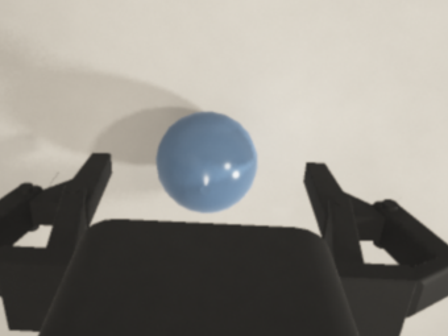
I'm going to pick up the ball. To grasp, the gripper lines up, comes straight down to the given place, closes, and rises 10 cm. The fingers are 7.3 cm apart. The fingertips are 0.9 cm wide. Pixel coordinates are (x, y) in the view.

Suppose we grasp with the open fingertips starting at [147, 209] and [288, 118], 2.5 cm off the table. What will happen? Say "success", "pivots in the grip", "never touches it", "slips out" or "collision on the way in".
success
